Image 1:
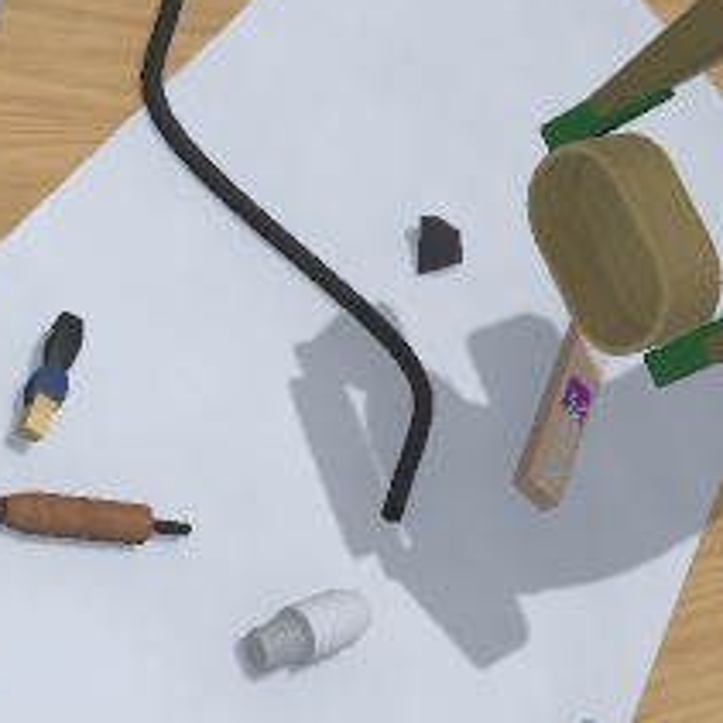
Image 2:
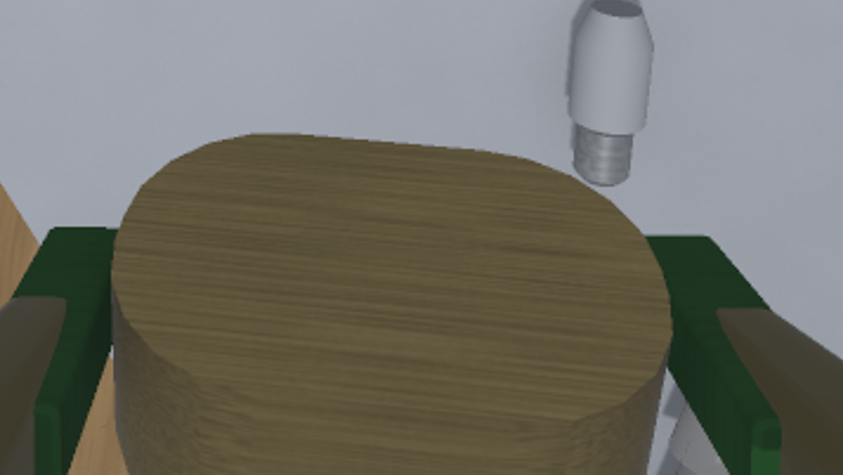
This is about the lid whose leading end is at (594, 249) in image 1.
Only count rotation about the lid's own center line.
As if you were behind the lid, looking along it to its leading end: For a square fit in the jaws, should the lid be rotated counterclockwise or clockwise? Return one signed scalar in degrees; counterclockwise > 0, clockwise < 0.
4
